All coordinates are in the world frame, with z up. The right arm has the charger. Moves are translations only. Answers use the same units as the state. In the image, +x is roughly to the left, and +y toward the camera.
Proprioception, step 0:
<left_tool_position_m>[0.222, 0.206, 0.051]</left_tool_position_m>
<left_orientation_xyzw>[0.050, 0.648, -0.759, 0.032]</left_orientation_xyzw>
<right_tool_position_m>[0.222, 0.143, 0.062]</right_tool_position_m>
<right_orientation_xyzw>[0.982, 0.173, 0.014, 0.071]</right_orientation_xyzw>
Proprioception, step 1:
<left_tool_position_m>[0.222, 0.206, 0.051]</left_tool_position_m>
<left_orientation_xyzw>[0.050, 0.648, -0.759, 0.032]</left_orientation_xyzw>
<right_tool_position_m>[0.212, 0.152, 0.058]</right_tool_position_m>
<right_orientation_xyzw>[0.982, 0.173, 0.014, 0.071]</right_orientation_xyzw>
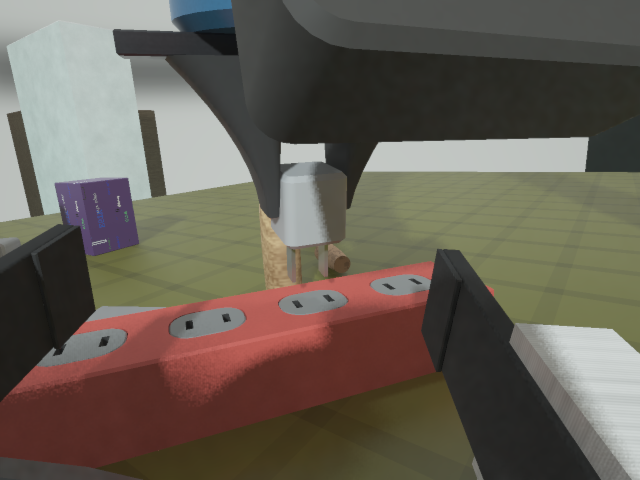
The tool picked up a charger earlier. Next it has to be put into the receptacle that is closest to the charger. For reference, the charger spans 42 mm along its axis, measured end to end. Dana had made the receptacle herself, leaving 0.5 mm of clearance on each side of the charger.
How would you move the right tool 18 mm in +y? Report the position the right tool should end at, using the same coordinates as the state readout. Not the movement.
[0.212, 0.170, 0.058]
